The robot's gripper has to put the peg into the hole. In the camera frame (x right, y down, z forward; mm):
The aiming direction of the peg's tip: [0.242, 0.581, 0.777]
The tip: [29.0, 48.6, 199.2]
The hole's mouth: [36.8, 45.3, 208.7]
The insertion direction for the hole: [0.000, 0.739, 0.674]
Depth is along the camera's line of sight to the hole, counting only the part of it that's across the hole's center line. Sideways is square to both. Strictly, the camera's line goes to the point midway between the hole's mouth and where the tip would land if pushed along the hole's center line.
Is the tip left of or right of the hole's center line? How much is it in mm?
5 mm left
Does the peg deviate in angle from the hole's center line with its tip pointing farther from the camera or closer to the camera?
farther
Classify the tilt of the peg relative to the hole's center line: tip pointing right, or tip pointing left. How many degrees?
10.6° right
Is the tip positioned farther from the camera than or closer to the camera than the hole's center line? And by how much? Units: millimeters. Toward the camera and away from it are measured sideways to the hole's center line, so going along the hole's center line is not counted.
11 mm closer
